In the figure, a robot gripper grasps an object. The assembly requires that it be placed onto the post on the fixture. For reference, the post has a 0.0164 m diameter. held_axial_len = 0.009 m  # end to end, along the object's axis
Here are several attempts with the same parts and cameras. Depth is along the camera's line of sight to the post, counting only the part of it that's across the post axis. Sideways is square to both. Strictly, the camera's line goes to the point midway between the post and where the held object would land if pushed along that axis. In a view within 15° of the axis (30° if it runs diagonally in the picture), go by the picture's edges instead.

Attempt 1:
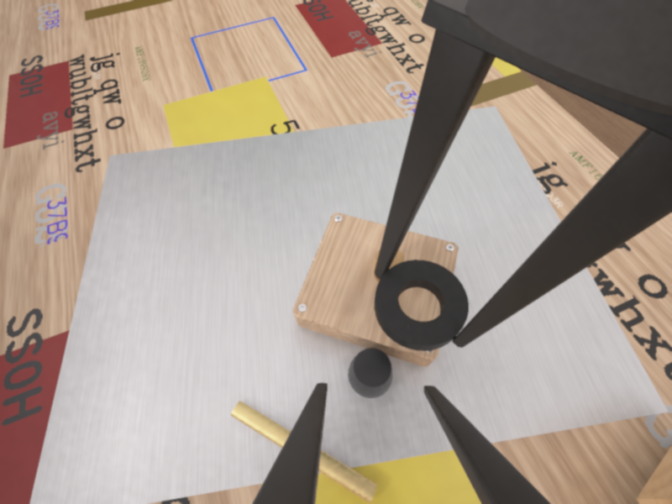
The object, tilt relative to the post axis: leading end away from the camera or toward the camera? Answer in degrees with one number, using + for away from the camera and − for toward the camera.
-0.8

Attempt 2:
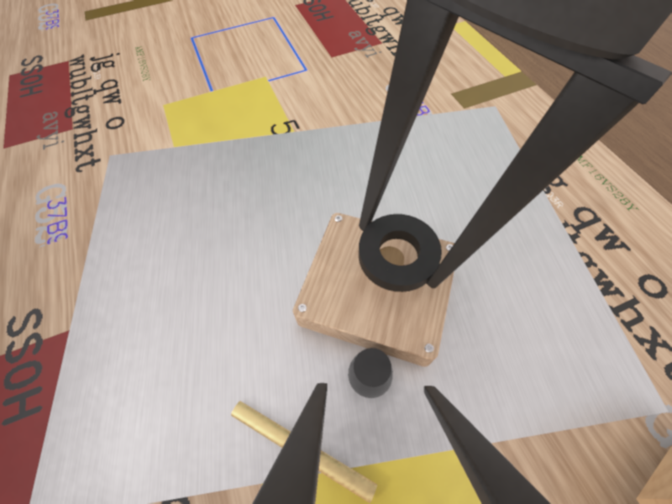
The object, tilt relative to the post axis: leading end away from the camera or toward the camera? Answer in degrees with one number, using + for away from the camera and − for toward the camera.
0.0
